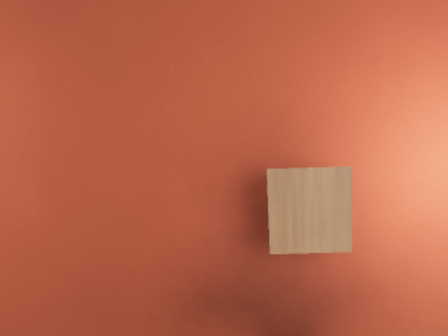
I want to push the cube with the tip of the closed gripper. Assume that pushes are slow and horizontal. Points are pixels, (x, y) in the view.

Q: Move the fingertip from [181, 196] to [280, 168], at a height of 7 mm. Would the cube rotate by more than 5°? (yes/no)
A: yes
